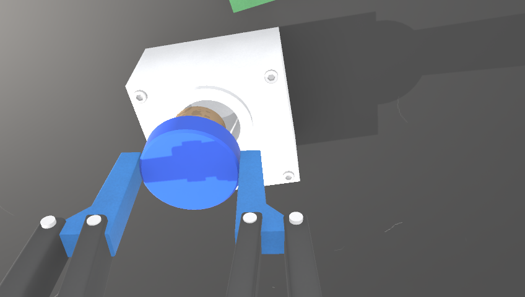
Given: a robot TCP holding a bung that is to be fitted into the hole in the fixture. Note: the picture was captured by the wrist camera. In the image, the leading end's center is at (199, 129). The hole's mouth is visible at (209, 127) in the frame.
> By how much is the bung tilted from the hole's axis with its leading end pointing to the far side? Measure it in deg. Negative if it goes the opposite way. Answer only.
1.4

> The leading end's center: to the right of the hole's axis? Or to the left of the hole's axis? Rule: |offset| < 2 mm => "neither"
Left

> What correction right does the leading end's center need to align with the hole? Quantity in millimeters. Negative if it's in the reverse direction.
4

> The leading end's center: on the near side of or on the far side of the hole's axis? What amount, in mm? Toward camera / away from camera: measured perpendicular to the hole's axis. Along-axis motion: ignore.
1 mm to the far side

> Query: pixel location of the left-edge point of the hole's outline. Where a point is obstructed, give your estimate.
(177, 121)

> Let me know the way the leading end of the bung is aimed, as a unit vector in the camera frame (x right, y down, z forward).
[-0.01, -0.57, 0.82]

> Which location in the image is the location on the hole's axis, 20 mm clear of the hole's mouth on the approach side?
(204, 152)

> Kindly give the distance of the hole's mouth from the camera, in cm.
20.9 cm

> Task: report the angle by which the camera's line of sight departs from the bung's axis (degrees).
32.5

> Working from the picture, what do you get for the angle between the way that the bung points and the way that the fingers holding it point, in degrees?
0.0

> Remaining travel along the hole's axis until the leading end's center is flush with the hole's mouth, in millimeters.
2 mm

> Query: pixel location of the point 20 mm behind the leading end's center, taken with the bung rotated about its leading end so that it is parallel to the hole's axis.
(194, 155)

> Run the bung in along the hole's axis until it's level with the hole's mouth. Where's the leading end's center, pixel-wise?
(199, 127)
